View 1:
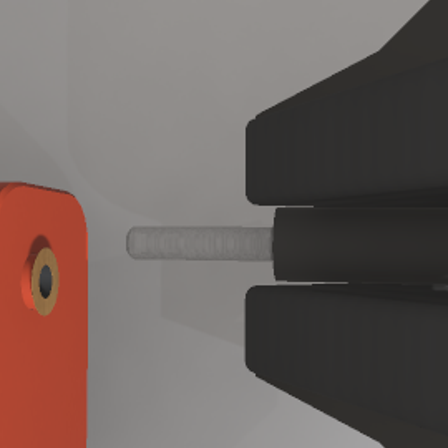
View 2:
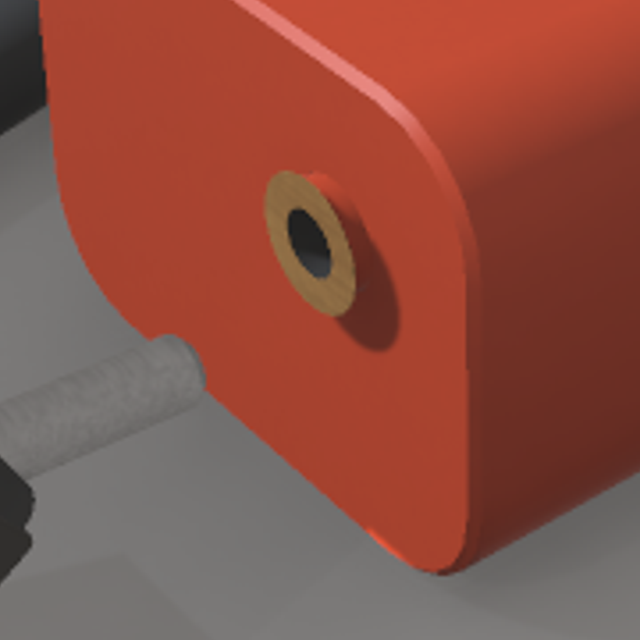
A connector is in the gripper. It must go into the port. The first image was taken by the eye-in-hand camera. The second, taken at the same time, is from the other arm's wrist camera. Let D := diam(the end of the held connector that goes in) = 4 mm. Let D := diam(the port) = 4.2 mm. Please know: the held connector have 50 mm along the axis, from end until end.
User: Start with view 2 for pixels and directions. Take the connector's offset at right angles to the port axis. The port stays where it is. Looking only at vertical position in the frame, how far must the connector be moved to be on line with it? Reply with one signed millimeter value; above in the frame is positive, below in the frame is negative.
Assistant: +3 mm
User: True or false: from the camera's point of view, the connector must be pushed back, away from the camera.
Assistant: True
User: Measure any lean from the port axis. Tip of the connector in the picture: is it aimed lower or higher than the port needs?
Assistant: lower
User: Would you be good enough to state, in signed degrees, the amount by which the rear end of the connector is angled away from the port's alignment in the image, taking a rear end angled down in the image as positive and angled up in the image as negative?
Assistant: -2°
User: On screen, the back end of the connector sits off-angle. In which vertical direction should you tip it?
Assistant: Down
